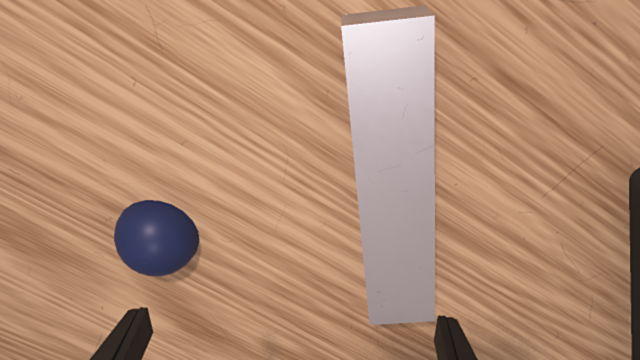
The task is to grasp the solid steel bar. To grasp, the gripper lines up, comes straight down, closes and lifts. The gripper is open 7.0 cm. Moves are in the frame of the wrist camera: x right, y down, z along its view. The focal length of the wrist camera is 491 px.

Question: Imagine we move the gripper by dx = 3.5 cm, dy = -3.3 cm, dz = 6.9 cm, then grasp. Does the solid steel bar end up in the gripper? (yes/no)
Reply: yes

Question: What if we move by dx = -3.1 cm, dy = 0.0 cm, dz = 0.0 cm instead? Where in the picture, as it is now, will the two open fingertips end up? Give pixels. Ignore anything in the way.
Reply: [27, 319] and [309, 327]

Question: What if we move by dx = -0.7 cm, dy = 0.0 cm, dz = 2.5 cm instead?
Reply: [156, 295] and [391, 301]

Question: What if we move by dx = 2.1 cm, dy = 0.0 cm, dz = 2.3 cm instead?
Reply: [248, 297] and [488, 303]

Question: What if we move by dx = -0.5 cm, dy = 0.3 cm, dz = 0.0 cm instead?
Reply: [131, 329] and [415, 338]
